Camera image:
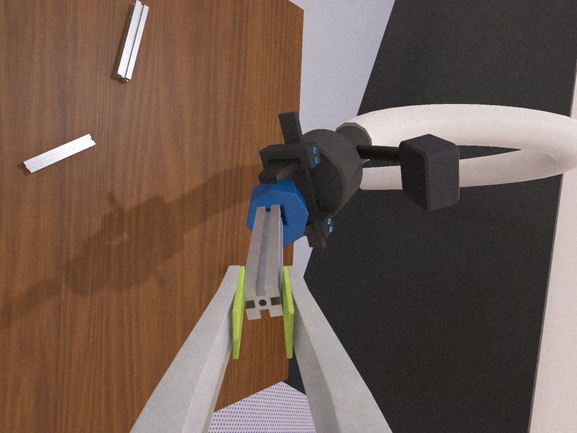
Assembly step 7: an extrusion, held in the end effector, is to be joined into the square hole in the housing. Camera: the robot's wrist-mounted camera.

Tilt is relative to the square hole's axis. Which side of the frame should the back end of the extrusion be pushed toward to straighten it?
Right
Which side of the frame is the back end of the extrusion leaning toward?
Left
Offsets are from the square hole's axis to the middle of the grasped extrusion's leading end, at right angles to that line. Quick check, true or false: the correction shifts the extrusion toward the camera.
False
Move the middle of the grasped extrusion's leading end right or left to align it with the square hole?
Right
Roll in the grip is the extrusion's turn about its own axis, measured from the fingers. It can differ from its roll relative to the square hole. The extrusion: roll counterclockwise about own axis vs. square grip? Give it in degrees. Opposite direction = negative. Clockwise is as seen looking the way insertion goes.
+10
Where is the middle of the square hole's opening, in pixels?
[274, 218]
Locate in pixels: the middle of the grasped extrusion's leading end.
[270, 216]
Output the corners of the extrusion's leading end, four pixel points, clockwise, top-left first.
[257, 207], [279, 204], [282, 224], [260, 227]
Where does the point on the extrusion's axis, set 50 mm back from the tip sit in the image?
[267, 250]
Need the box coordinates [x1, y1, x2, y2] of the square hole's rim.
[262, 206, 286, 229]
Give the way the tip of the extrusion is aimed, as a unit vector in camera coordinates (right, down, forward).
[-0.02, -0.36, 0.93]
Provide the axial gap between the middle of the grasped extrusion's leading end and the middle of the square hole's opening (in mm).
18.3 mm
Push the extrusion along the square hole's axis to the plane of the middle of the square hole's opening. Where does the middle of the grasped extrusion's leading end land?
[269, 207]
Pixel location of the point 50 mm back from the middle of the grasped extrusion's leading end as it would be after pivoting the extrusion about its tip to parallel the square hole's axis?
[271, 249]
